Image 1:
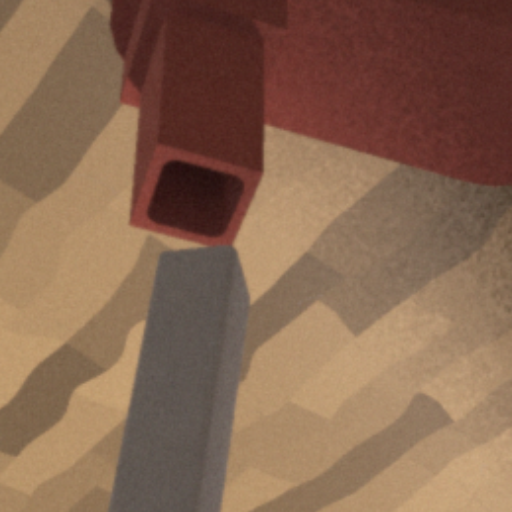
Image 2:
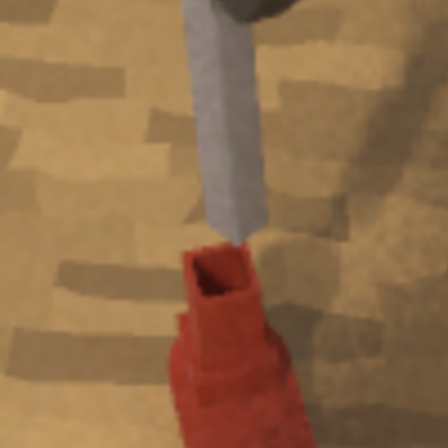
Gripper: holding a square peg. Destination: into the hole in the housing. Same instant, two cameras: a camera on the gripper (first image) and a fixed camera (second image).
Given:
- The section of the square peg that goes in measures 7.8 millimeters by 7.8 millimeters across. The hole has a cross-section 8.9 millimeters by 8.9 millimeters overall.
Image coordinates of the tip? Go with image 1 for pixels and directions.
(205, 278)
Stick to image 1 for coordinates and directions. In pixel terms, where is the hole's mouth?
(195, 199)
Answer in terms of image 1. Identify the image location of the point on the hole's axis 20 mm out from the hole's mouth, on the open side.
(188, 341)
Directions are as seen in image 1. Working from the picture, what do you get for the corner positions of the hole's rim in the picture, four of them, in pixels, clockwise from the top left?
(165, 156), (248, 178), (222, 240), (143, 220)
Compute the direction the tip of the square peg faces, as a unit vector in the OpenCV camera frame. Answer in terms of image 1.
[0.11, -0.81, 0.58]
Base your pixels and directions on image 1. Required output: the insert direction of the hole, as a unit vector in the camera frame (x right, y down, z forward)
[0.02, -0.83, 0.55]
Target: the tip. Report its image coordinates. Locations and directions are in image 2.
(237, 221)
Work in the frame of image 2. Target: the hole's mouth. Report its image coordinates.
(221, 272)
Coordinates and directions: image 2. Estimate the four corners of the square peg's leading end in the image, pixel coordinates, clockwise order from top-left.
(204, 222), (238, 195), (271, 220), (237, 247)
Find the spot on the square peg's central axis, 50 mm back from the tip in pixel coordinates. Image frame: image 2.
(216, 5)
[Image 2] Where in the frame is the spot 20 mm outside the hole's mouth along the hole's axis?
(214, 205)
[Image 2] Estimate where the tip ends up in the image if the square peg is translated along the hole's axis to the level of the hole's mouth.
(241, 270)
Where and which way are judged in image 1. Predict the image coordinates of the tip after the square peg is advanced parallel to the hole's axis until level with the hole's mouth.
(209, 176)
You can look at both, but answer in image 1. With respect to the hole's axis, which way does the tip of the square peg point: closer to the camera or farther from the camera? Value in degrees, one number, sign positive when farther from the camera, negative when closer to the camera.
2
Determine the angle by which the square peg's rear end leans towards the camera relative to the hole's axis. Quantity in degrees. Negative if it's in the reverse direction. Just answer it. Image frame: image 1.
2
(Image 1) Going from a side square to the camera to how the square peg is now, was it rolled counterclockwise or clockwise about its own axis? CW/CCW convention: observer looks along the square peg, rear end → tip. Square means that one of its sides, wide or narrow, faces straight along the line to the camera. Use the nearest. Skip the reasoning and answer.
counterclockwise
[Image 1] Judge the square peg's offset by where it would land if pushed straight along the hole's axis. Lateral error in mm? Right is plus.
1 mm
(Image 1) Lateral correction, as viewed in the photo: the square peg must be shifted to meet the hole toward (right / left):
Left
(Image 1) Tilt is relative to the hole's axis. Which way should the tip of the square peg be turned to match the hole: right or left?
Left
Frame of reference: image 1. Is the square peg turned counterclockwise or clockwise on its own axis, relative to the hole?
counterclockwise
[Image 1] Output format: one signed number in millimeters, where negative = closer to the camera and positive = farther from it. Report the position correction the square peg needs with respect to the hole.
3
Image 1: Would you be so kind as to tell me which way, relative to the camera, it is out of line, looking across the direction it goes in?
Toward the camera
